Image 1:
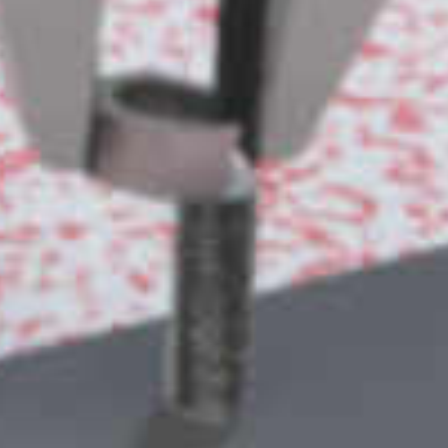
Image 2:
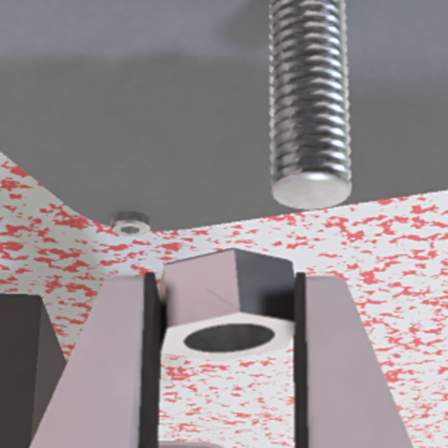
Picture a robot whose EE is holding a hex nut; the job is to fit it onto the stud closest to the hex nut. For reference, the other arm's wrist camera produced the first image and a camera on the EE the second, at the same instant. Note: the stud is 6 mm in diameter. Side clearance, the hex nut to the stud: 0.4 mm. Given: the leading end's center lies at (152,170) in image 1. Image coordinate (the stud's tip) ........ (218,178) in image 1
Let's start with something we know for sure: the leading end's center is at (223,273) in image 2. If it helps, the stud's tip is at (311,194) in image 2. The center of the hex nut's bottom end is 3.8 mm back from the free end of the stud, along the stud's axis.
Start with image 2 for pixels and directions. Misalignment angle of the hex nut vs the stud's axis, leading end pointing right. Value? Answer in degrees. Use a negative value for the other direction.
-5
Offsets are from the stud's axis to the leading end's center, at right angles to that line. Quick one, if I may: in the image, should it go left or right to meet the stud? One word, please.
right
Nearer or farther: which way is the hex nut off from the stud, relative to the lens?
Farther
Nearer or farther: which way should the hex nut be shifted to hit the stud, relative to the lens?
Nearer
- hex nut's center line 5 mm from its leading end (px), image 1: (162,101)
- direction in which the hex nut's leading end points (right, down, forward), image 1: [-0.08, 0.96, 0.27]
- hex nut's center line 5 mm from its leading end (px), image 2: (229,337)
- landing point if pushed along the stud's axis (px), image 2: (224,227)
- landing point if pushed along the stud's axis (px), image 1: (149,221)
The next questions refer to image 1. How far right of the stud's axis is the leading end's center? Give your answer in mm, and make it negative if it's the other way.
-4.5
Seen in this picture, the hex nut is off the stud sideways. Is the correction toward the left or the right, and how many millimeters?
Toward the right, 4.5 mm
